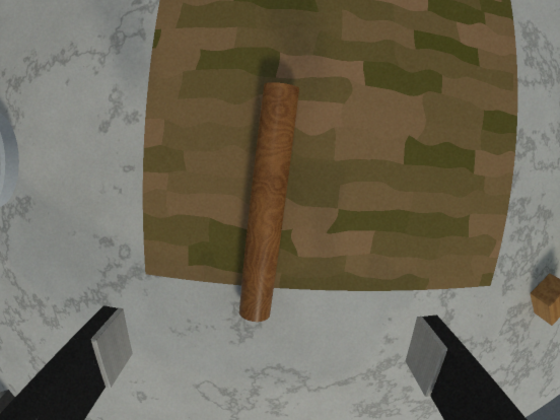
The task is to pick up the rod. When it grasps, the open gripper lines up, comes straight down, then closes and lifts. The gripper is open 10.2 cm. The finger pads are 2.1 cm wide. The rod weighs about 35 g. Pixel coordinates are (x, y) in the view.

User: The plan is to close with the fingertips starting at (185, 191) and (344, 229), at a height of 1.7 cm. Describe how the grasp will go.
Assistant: It slips out of the fingers as they lift.
